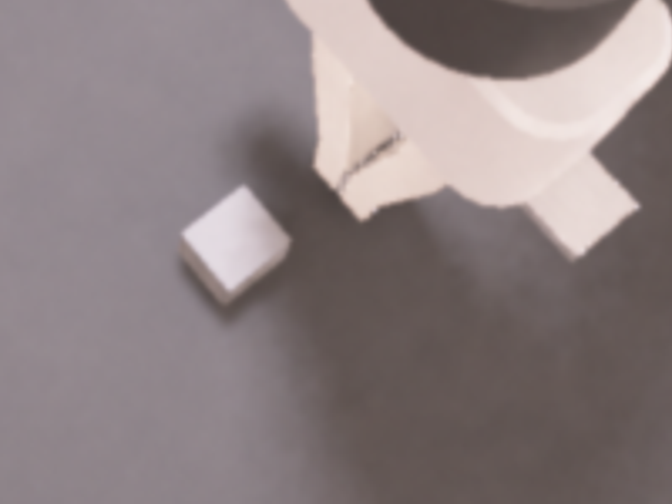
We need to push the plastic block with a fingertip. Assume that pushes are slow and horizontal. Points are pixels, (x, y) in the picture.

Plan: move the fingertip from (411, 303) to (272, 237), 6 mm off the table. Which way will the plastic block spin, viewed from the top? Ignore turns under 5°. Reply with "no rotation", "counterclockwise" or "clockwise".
counterclockwise

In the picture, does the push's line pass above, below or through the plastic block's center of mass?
Above it

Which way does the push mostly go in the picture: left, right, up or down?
left
